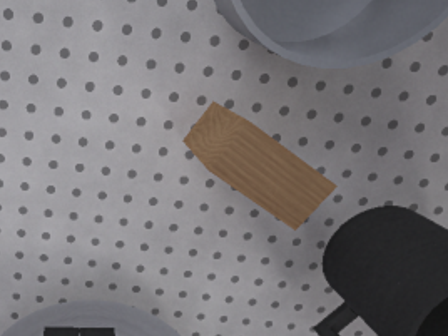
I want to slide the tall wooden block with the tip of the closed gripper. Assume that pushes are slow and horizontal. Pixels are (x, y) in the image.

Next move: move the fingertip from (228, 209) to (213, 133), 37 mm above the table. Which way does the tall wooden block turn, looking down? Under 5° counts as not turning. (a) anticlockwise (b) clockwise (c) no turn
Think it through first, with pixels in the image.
In the image, it goes mostly up.
The center of mass is at (251, 160).
The push's line passes left of the center of mass.
Pushing up, left of the center of mass, turns it clockwise.
Answer: b
